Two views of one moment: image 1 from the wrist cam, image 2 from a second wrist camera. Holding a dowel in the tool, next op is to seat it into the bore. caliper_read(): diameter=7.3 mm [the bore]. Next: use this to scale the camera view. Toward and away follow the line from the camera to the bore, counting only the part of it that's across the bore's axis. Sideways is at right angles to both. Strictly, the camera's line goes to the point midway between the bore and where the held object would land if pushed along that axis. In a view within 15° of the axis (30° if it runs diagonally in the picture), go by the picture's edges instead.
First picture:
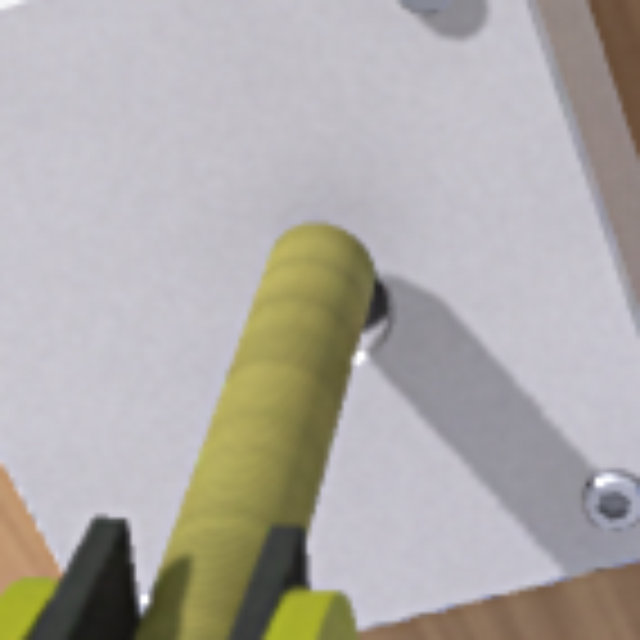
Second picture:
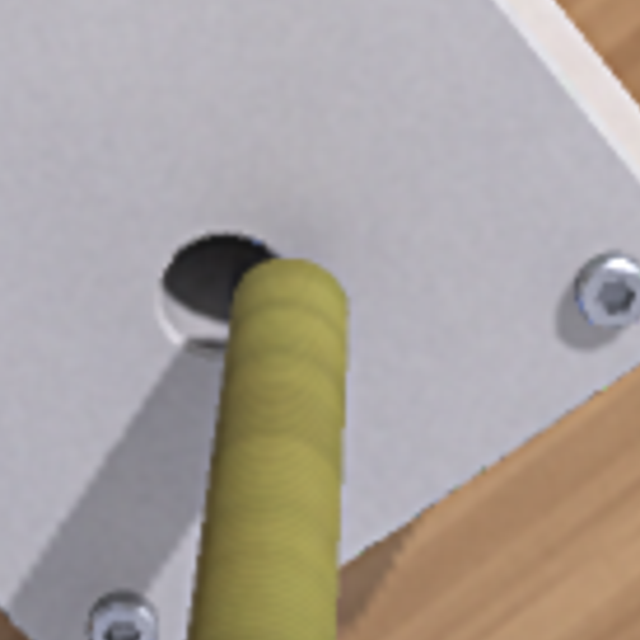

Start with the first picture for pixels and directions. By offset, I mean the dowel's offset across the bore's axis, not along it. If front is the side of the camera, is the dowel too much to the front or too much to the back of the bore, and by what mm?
Too much to the front, 4 mm.
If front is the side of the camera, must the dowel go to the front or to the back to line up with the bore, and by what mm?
To the back, 4 mm.
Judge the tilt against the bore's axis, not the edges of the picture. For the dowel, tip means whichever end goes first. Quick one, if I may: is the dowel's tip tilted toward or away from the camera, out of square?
Toward
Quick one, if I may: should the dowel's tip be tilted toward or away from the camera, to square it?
Away
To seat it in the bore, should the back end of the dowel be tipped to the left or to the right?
left
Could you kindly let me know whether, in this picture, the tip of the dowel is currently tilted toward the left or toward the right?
The tip is tilted toward the left.
